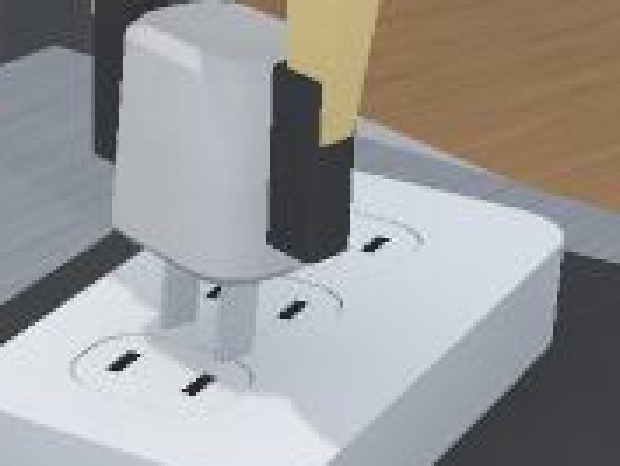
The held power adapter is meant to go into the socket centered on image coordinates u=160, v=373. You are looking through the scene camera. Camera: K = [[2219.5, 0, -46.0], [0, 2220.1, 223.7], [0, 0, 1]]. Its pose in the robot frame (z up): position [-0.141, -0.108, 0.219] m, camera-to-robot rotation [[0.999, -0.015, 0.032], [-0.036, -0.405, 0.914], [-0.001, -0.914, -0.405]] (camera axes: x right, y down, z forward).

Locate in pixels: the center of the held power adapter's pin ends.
[204, 340]
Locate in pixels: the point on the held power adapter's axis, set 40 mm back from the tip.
[227, 92]
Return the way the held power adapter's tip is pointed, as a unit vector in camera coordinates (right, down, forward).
[-0.04, 0.91, 0.40]
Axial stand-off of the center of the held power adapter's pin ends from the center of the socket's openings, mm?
0 mm
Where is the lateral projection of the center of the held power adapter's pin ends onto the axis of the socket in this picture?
[161, 370]
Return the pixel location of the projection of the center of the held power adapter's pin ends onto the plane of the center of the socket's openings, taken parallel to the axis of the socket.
[204, 342]
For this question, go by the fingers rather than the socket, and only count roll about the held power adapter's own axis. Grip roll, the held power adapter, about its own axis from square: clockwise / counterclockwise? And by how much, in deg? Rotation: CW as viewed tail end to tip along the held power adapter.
0 degrees
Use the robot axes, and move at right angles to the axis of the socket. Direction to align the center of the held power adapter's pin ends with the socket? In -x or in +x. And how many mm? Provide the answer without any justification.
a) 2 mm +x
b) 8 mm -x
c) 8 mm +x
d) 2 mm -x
b
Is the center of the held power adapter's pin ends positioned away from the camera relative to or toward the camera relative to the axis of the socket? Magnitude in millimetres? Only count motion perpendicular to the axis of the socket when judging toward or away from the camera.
away, 11 mm
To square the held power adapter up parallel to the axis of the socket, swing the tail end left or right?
left
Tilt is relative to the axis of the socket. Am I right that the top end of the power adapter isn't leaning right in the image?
No
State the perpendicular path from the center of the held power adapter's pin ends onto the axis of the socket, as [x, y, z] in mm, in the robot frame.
[-7.8, -9.5, 0.0]
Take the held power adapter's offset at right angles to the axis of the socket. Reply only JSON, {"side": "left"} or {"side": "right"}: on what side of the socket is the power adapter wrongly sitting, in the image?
{"side": "right"}
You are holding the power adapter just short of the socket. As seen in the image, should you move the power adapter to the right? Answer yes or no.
No
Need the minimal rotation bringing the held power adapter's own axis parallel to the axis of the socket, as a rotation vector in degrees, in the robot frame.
[0, -2, 0]
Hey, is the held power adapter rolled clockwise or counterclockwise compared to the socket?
clockwise
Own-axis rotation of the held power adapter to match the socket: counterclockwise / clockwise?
counterclockwise
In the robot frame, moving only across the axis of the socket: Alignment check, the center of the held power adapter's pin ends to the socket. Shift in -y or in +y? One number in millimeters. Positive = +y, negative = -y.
-10
